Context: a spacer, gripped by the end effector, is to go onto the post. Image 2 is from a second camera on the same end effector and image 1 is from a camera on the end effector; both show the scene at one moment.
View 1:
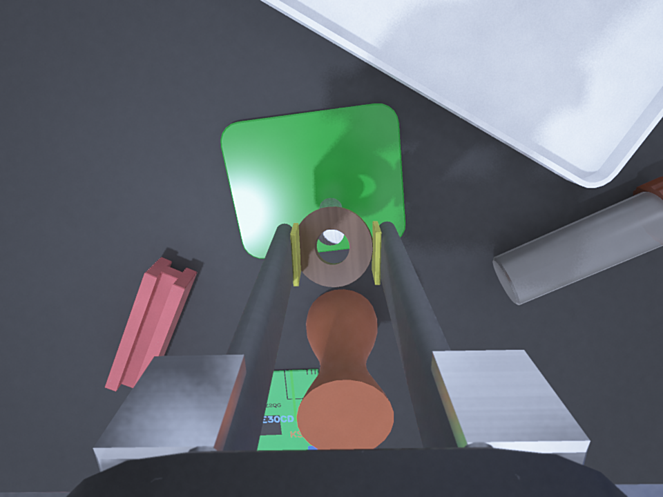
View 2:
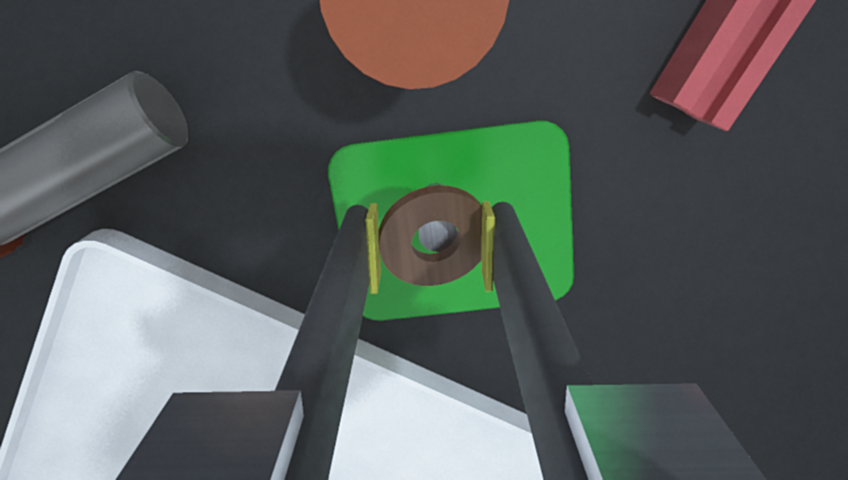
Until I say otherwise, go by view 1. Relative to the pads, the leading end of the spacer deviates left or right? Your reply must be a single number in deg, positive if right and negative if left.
10
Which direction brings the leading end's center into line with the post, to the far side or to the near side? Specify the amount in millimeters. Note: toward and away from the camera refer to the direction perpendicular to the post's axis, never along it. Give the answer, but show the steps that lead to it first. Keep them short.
View 1: leading end at (333, 246), post at (330, 232)
View 2: leading end at (433, 233), post at (437, 234)
Let g be the gap along the axis, d the offset away from view 1's camera, and s the offset to the right in view 1
s ≈ 1.5 mm
In view 1 it looks 5.6 mm out along the axis: 0.33 g + 0.94 d - 0.01 s = 5.6
In view 2 it looks -0.2 mm out along the axis: 0.36 g - 0.93 d - 0.06 s = -0.2
Solving: g = 7.9 mm, d = 3.2 mm
Answer: 3.2 mm to the near side
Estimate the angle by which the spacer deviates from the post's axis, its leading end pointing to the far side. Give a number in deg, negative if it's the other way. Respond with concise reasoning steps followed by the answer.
Leading end at (333, 246)
10 mm back along its center line: (329, 249)
If it were straight, that would be at (333, 255)
The difference has a component of 5.7 px to the near side
At about 2.36 px/mm, that's 5.7 / 2.36 = 2.4 mm
Its tail end leans asin(2.4 / 10) = 14° that way, so its leading end points to the far side
Answer: 14
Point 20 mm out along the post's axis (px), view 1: (330, 249)
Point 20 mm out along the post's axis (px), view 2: (439, 259)
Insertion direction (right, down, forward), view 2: [0.00, -0.36, 0.93]
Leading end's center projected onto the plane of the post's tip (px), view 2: (433, 224)
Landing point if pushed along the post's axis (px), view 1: (333, 239)
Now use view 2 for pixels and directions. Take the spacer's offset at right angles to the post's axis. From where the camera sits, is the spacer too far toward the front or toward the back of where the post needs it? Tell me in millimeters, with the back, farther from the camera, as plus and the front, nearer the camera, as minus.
-3.2 mm
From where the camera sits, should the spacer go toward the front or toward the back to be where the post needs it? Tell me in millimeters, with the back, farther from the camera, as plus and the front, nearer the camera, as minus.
+3.2 mm
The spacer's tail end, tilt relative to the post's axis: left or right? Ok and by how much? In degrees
10° right
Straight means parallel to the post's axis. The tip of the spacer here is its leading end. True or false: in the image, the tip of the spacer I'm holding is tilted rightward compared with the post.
False
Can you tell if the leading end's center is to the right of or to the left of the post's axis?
Left
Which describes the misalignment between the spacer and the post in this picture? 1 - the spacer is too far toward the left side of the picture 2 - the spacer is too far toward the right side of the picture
1
